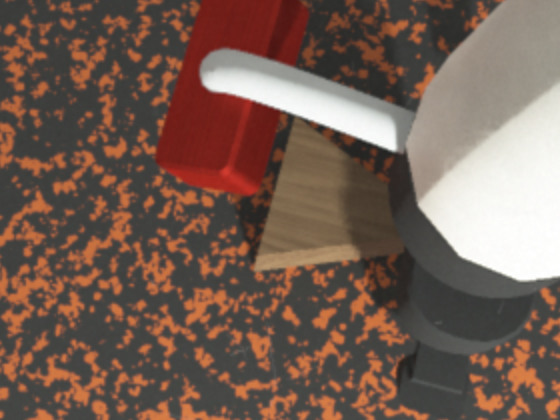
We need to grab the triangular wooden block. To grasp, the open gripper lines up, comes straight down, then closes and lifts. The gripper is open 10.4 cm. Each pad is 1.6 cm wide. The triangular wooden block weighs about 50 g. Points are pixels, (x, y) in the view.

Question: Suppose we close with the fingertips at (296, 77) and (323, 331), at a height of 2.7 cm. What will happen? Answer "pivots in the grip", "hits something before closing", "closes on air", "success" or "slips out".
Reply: success
